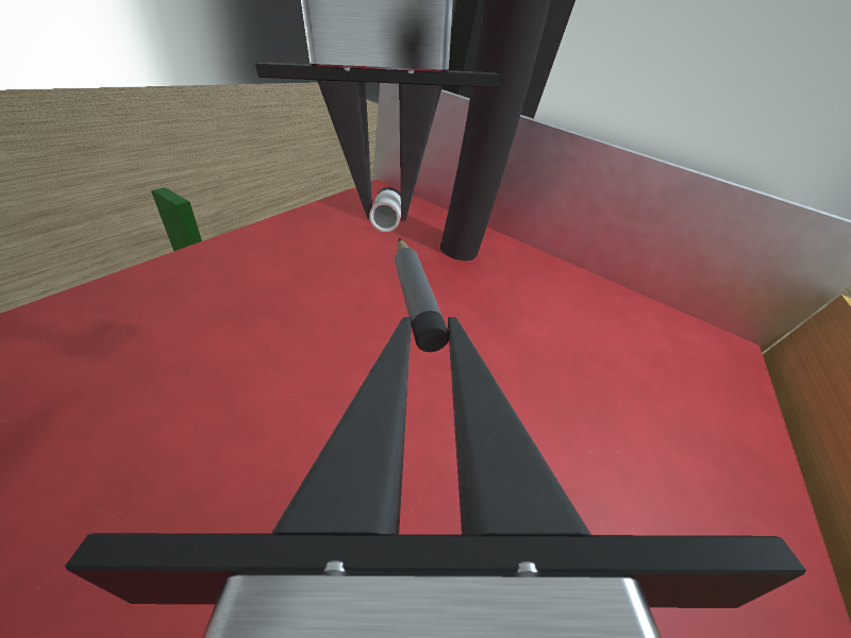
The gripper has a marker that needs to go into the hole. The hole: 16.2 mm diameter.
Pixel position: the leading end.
[399, 239]
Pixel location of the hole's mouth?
[384, 217]
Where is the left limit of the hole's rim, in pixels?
[373, 214]
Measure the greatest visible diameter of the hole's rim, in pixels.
24 px
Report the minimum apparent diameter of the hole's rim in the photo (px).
22 px
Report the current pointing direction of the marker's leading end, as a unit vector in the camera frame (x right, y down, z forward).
[-0.19, -0.56, 0.81]
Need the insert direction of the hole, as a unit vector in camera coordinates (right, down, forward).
[0.01, -0.60, 0.80]
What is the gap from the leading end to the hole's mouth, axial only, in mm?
23.3 mm
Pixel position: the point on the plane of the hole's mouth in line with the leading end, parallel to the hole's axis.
[401, 225]
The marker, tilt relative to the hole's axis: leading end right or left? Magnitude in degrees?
left, 10°
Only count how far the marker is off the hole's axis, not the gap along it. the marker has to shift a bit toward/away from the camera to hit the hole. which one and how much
toward, 2.2 mm
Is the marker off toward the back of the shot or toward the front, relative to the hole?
Toward the back
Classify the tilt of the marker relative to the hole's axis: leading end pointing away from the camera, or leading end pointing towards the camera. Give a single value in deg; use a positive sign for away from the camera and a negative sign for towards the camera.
+5
